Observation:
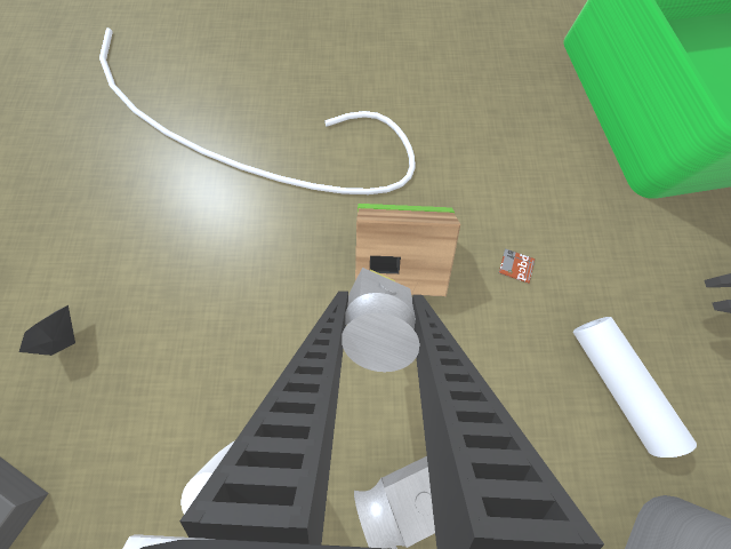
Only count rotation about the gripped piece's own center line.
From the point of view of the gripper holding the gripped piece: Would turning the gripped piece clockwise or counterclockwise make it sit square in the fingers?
counterclockwise
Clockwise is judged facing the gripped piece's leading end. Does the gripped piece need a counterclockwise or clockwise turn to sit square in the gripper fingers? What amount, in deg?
clockwise, 23 degrees
